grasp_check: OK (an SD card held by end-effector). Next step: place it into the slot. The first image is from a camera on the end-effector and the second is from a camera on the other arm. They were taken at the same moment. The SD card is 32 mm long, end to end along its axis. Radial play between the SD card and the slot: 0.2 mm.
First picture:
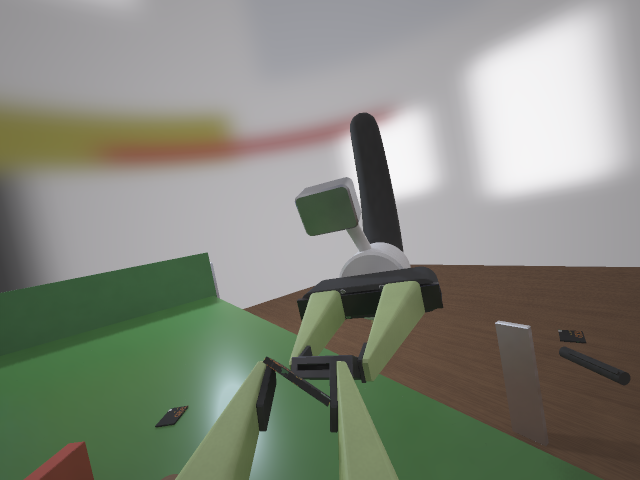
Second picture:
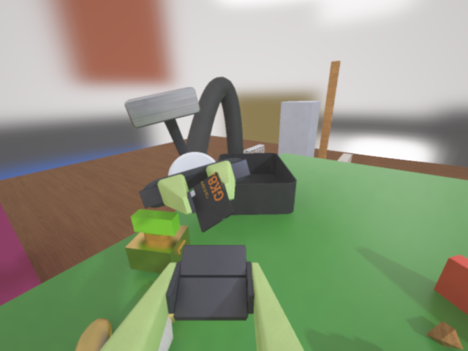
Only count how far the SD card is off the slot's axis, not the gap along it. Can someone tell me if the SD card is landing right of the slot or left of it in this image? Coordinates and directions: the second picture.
It's landing right of it.
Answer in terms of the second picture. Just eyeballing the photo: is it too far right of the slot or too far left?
It's too far right.
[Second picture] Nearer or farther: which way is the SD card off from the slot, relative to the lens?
Farther
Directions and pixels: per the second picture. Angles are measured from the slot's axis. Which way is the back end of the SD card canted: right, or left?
It's canted left.
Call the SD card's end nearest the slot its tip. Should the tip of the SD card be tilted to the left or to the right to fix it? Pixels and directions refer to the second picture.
The tip should be tilted to the left.
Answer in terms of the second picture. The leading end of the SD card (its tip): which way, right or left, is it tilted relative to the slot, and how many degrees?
Right, 21.1°
